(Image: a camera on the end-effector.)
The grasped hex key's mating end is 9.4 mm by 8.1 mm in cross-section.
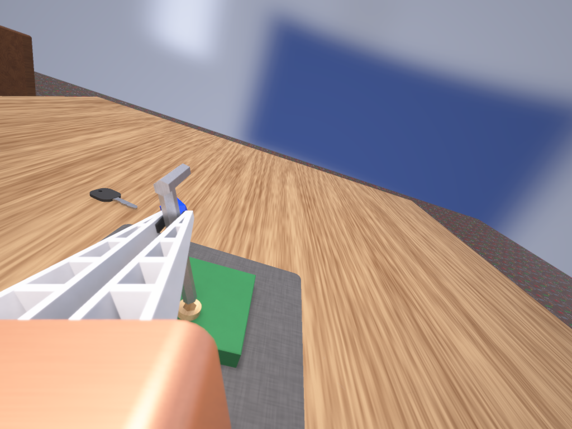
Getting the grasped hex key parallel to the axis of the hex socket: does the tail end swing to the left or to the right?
Right

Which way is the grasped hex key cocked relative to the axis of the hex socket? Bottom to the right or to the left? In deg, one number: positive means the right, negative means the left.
18

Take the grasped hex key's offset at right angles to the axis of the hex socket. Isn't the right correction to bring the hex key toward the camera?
No

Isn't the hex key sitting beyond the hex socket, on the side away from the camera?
No

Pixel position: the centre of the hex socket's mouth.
(189, 306)

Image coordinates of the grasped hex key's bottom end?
(190, 300)

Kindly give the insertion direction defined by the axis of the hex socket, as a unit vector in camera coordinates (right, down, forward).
[-0.31, 0.86, 0.40]

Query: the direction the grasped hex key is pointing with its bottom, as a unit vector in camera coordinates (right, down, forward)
[0.00, 0.90, 0.44]

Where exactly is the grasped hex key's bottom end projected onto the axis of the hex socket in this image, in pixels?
(192, 296)

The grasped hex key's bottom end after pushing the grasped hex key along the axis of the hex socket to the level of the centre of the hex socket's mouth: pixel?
(188, 310)

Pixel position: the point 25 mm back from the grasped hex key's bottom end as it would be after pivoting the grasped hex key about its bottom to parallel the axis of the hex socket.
(196, 272)
